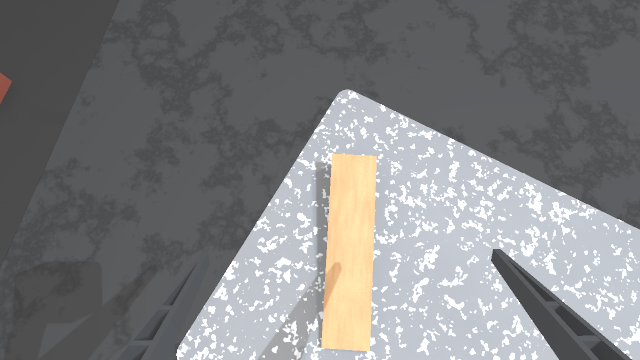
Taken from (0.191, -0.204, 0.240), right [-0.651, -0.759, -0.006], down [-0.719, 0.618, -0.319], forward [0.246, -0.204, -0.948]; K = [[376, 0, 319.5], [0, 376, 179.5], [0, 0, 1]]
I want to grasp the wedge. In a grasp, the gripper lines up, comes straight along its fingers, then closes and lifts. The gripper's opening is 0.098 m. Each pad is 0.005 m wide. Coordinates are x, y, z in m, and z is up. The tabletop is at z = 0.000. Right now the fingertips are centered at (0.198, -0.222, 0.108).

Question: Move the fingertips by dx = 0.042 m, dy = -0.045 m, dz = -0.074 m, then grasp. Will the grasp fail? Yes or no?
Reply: Yes
